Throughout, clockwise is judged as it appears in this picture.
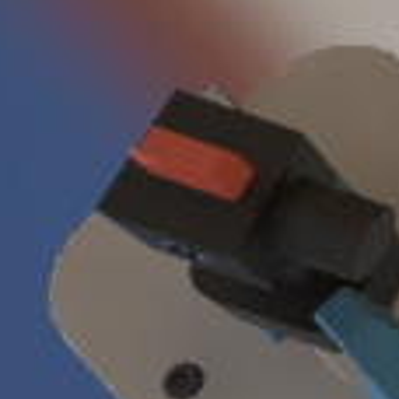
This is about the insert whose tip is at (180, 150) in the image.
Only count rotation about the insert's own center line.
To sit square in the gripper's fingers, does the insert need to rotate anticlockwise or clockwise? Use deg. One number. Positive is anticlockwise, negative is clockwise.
-23

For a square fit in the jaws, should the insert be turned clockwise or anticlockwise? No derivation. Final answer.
clockwise
